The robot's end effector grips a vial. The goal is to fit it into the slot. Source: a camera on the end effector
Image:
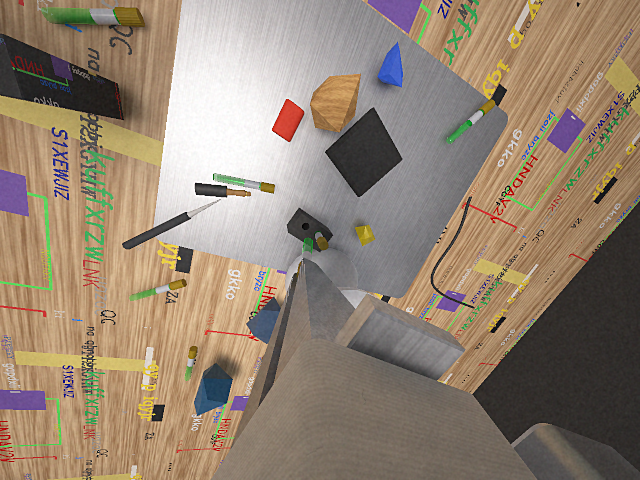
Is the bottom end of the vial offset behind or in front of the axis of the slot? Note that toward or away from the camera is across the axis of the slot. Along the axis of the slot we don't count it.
In front

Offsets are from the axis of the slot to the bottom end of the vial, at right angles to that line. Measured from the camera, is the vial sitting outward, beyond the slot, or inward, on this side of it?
Inward
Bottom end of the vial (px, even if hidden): (308, 241)

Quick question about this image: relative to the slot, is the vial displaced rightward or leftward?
It's displaced leftward.

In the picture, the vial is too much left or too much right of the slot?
Too much left
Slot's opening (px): (305, 226)
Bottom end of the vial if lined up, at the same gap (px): (312, 243)

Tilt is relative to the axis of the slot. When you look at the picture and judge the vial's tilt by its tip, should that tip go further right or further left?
The tip should go further left.
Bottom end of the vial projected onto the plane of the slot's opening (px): (302, 224)
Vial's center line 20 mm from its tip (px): (307, 250)
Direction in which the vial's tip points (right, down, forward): [-0.04, -0.43, 0.90]
